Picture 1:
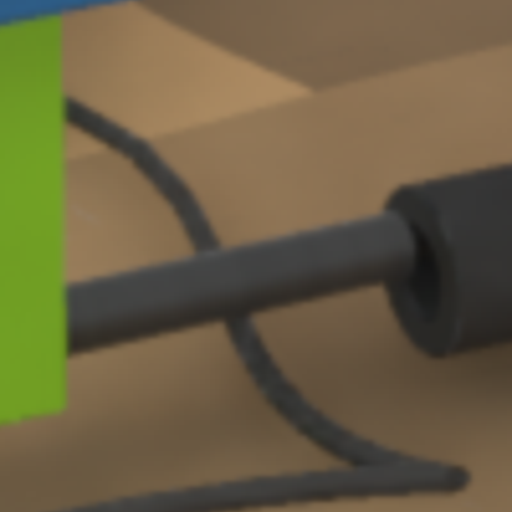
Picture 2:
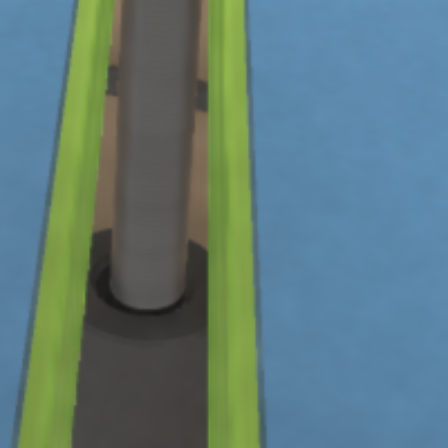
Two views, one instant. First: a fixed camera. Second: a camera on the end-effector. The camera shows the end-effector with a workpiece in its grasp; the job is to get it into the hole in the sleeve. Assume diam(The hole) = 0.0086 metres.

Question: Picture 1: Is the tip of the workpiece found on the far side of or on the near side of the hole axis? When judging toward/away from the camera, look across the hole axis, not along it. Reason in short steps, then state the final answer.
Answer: Picture 1: leading end at x=395, y=245, hole at x=417, y=272
Picture 2: leading end at x=147, y=284, hole at x=143, y=280
Let g be the gap along the axis, d the offset away from picture 1's camera, and s the offset downward in picture 1
s ≈ -3.0 mm
In picture 1 it looks 1.4 mm out along the axis: 0.91 g + 0.42 d = 1.4
In picture 2 it looks 0.5 mm across the axis (right is positive): 0.85 d - 0.52 s = 0.5
Solving: g = 2.1 mm, d = -1.2 mm
Answer: Near side

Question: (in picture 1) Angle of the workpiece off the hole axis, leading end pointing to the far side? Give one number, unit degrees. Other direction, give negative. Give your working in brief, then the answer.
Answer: If it were straight, the workpiece would be seen about 65° from end-on
It's seen about 60° from end-on
Its tail end leans 65 - 60 = 5° to the near side, so its leading end points to the far side
Answer: 5

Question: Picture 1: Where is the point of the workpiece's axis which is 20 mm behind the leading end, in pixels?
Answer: x=215, y=286

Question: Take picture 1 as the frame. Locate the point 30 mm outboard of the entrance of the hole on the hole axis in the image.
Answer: x=134, y=332

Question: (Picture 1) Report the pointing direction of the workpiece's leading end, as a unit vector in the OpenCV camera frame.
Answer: [0.92, -0.19, 0.34]

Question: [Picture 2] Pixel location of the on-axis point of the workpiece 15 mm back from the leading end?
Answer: x=154, y=146

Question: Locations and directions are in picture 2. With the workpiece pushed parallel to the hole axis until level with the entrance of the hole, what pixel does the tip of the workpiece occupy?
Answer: x=144, y=303

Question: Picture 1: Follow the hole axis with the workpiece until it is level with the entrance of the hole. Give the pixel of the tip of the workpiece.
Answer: x=416, y=241

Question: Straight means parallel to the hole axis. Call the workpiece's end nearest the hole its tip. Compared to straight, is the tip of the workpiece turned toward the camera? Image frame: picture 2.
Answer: No

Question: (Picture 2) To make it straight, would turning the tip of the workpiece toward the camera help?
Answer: Yes
